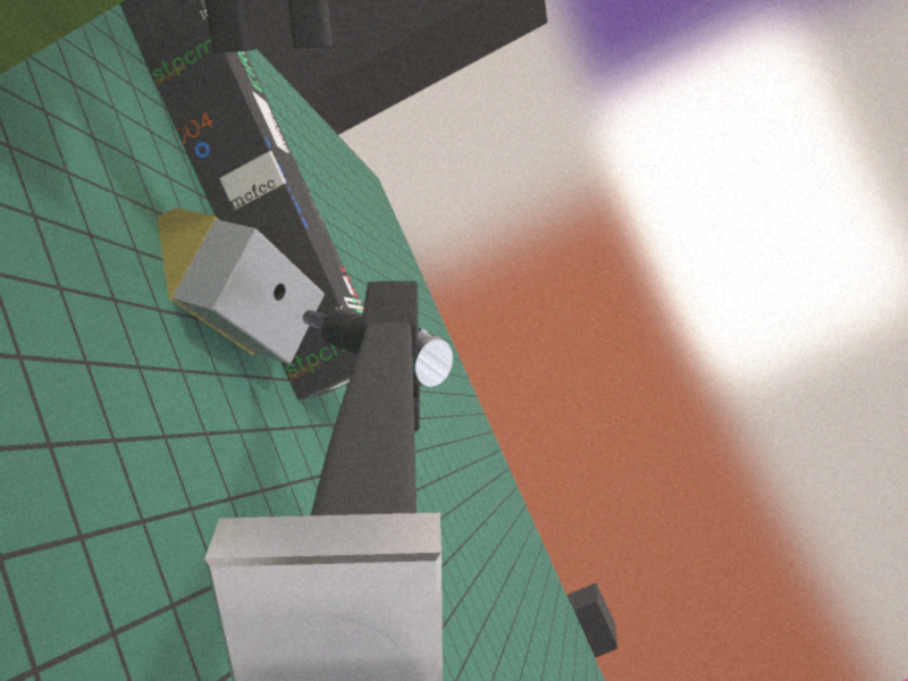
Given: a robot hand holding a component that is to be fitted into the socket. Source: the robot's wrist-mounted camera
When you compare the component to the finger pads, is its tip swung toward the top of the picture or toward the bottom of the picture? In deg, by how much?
9° down

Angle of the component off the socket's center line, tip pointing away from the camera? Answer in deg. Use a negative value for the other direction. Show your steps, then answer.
If it were straight, the component would be seen about 53° from end-on
It's seen about 33° from end-on
Its tail end leans 53 - 33 = 20° nearer to the camera, so its tip points further from the camera
Answer: 20

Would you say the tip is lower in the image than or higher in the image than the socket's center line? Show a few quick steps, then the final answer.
Tip at (308, 317), socket at (279, 292)
Gap along the axis ≈ 14.6 mm
Pushed straight in, it lands at (272, 306)
Its miss has a component of 16.0 px toward the bottom of the picture
Scale that way ≈ 3.17 px/mm
Offset = 16.0 / 3.17 = 5.0 mm
Answer: Lower

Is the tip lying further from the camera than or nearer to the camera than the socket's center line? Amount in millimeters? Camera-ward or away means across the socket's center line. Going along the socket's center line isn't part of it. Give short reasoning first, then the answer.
Tip at (308, 317), socket at (279, 292)
Gap along the axis ≈ 14.6 mm
Pushed straight in, it lands at (272, 306)
Its miss has a component of 2.8 px nearer to the camera
Scale that way ≈ 2.11 px/mm
Offset = 2.8 / 2.11 = 1.3 mm
Answer: 1.3 mm nearer

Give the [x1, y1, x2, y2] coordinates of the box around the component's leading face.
[302, 309, 315, 324]

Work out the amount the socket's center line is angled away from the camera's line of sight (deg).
50

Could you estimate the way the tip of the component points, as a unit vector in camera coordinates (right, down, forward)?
[-0.67, -0.21, 0.71]

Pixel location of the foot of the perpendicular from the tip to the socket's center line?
(316, 301)

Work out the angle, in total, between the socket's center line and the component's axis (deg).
20
